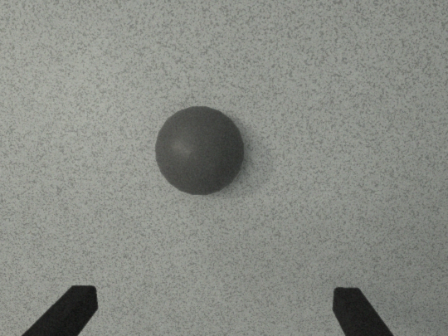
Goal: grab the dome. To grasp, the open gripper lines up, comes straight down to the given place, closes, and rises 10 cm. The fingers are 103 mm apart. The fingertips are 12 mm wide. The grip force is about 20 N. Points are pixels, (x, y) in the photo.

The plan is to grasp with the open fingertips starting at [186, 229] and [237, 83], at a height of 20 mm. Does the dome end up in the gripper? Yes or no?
No
